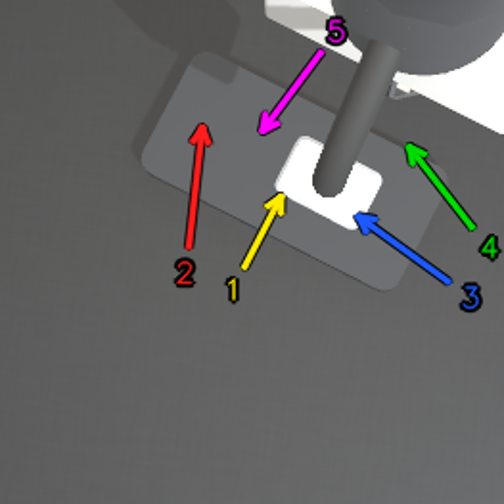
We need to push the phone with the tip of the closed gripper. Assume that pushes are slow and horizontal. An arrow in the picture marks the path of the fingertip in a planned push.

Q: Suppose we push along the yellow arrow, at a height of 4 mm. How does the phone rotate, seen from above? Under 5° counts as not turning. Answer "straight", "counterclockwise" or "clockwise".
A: straight

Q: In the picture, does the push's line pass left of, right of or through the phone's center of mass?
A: Through it

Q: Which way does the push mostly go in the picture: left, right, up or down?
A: up

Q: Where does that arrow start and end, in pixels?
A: From (244, 267) to (281, 196)
